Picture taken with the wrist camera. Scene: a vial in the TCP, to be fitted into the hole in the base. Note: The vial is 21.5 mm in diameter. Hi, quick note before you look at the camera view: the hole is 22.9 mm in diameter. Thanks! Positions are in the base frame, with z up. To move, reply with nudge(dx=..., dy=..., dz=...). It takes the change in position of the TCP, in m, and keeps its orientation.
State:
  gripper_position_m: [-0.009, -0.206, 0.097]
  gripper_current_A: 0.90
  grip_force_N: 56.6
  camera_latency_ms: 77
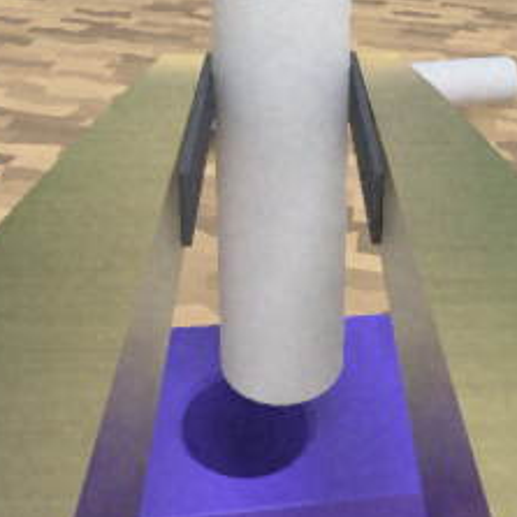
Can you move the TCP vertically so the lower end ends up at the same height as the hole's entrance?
nudge(dx=0.000, dy=0.000, dz=-0.013)

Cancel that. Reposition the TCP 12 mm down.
nudge(dx=0.000, dy=0.000, dz=-0.012)

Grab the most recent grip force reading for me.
56.6 N
